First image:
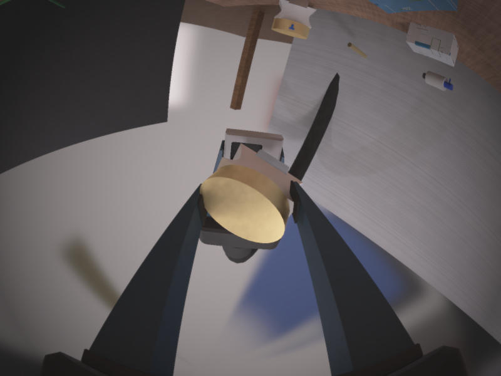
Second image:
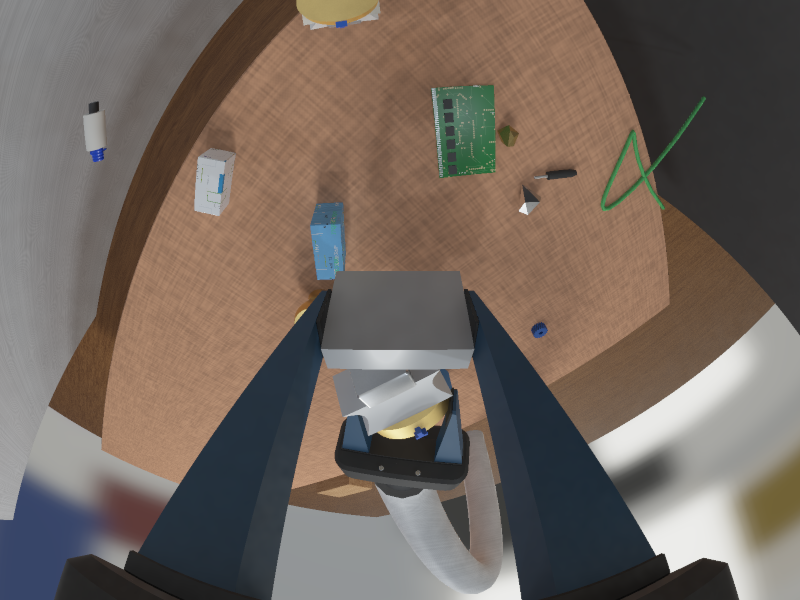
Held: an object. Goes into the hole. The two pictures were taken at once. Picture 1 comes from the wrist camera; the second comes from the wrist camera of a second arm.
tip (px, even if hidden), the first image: [267, 170]
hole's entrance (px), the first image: [245, 157]
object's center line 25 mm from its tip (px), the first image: [259, 183]
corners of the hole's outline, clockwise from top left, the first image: [231, 141], [262, 145], [258, 172], [229, 169]
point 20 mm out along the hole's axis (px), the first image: [245, 166]
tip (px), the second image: [374, 363]
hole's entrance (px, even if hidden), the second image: [412, 333]
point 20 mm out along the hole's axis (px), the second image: [411, 358]
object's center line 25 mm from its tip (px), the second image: [391, 384]
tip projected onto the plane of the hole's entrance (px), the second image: [370, 329]
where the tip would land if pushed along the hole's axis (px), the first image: [264, 157]
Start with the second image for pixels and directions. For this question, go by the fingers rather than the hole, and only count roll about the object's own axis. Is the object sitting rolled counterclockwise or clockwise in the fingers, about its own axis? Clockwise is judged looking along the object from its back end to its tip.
clockwise
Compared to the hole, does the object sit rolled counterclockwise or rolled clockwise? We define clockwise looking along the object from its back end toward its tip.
clockwise
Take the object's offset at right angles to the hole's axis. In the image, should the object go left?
No
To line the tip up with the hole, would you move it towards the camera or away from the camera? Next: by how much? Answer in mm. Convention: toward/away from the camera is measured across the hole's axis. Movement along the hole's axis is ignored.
3.2 mm towards
